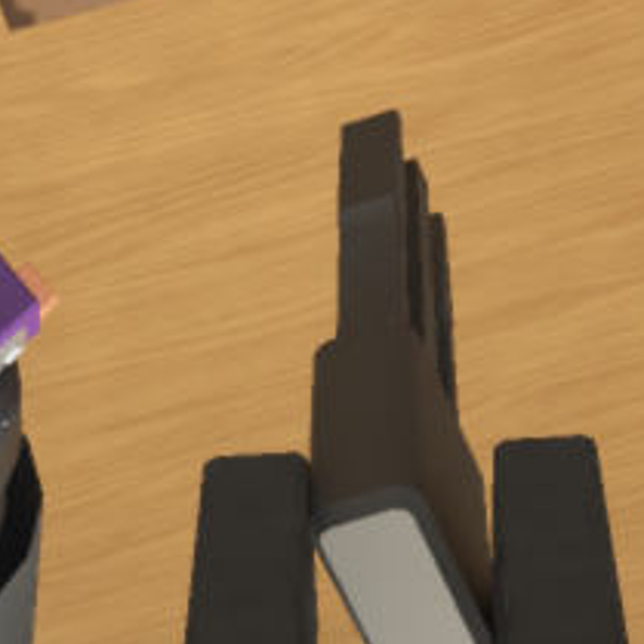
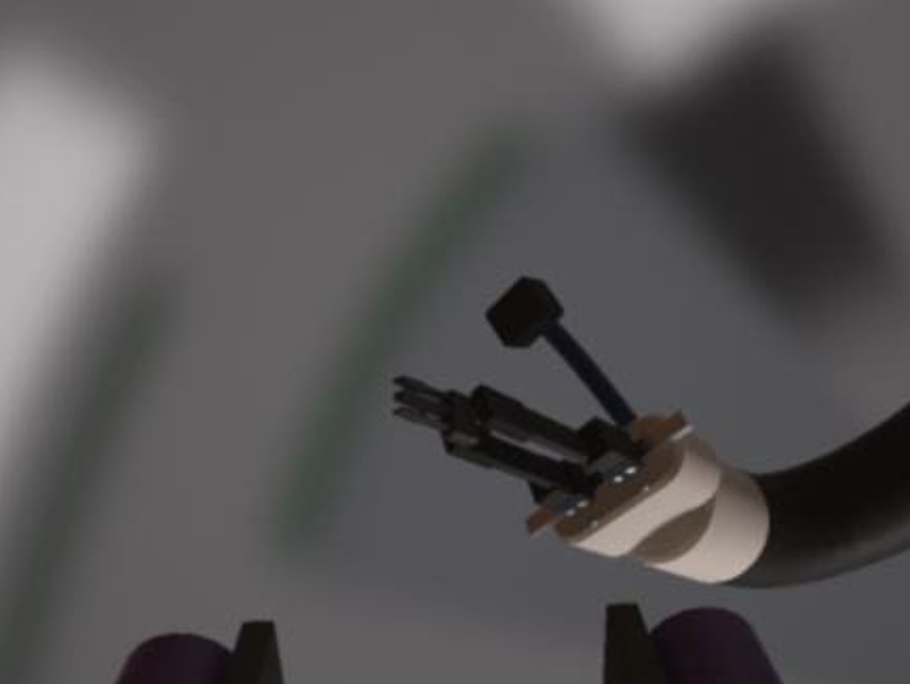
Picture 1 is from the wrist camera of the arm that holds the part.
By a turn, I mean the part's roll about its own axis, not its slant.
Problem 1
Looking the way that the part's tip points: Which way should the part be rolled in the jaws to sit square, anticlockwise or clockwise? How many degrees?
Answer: clockwise, 18°

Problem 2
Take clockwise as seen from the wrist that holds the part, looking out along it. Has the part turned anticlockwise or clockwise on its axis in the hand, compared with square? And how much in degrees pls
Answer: anticlockwise, 18°
